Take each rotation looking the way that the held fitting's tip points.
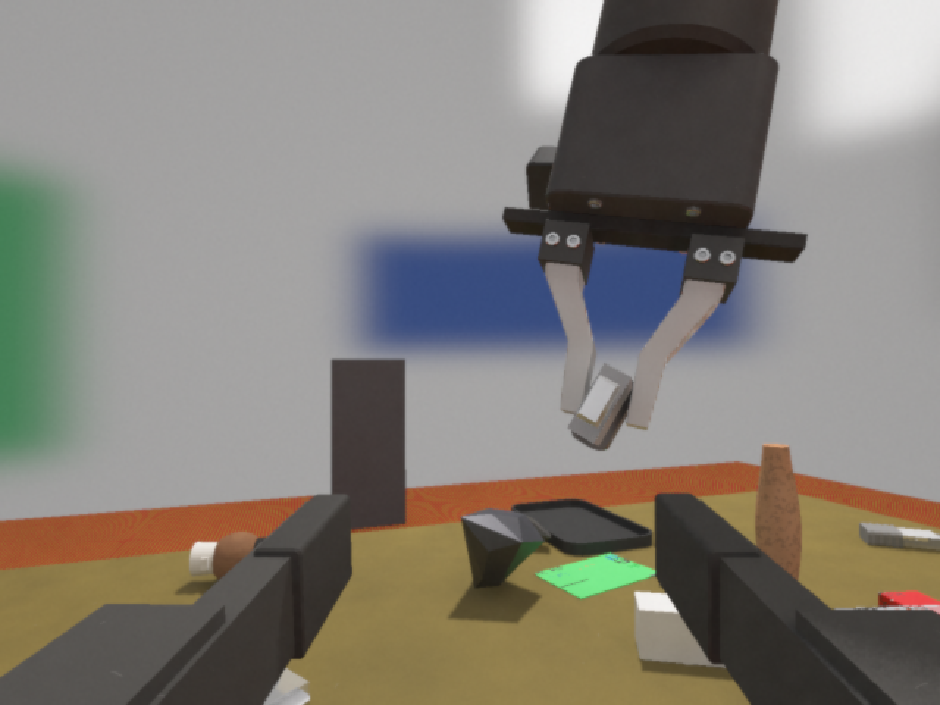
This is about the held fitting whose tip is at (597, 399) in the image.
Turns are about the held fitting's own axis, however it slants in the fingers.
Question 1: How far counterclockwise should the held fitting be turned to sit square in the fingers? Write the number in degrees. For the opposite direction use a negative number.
-18
